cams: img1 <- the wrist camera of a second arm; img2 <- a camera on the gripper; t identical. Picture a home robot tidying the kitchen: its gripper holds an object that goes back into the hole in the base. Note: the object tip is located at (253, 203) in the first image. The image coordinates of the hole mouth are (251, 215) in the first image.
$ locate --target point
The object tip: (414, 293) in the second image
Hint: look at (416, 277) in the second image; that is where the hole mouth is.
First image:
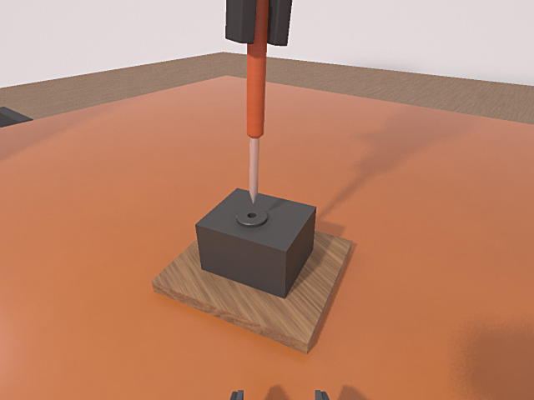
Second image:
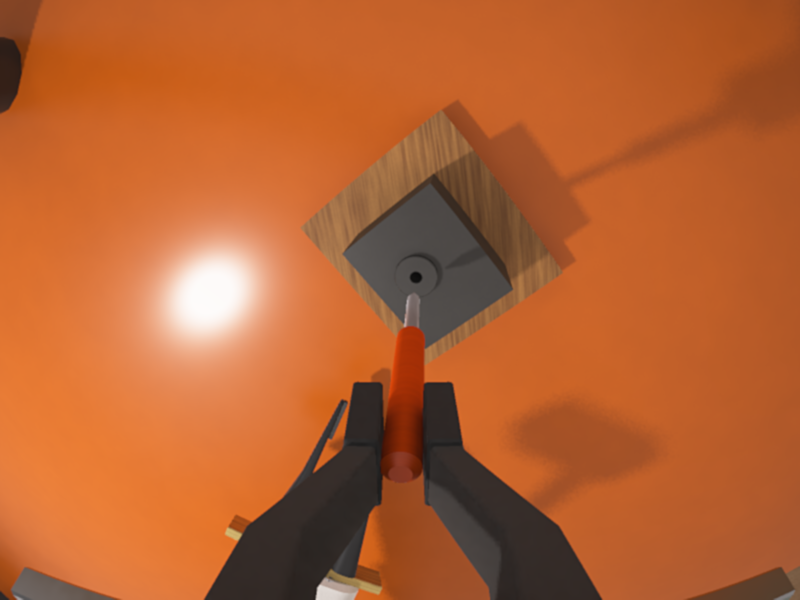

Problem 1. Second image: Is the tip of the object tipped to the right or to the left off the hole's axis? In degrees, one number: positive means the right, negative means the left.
-3.1

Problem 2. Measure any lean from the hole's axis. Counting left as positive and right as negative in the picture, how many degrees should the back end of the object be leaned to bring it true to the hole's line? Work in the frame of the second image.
3.1°

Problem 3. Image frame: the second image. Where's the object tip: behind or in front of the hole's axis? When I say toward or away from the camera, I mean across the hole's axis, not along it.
Behind

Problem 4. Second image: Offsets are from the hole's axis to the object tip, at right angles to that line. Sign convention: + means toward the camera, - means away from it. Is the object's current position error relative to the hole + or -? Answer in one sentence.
The error is -.

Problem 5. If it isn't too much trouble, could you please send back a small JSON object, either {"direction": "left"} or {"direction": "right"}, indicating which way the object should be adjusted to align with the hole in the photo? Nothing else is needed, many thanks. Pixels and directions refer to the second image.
{"direction": "left"}

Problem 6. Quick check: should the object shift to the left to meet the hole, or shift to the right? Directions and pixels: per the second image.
It should shift to the left.

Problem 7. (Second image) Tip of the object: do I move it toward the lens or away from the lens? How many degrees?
Toward the lens, 1.7°
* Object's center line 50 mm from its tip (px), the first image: (255, 113)
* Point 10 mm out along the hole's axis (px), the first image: (251, 200)
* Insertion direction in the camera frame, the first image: [0.01, 0.86, 0.51]
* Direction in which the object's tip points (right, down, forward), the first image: [-0.04, 0.88, 0.48]
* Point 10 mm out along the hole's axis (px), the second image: (413, 286)
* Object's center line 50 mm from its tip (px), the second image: (409, 353)
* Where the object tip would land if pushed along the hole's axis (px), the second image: (416, 284)
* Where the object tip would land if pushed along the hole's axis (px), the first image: (253, 217)

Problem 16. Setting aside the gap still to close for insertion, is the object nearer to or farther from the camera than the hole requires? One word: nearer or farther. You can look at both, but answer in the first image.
nearer

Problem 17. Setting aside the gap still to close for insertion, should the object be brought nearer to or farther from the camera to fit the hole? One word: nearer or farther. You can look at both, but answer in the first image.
farther
